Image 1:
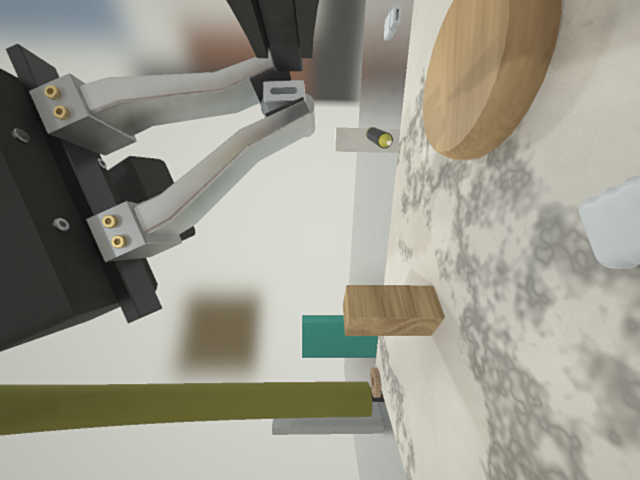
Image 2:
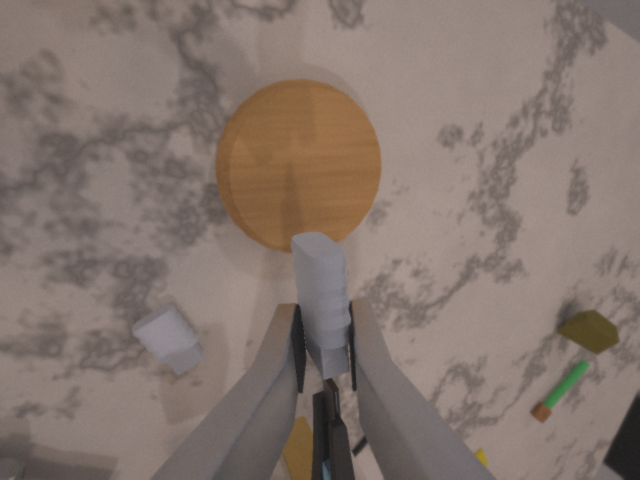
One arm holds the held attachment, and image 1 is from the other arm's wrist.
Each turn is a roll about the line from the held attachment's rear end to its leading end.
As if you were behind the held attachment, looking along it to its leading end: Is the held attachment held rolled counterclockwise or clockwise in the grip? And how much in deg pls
22.3 degrees counterclockwise
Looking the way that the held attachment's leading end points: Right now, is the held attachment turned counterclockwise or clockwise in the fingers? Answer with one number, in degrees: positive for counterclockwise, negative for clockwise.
22.3
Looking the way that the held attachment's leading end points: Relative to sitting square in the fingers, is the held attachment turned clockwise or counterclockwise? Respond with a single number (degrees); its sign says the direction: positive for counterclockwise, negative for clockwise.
22.3
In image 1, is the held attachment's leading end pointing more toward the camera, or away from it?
Toward
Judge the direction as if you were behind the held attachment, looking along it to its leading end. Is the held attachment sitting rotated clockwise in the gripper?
No
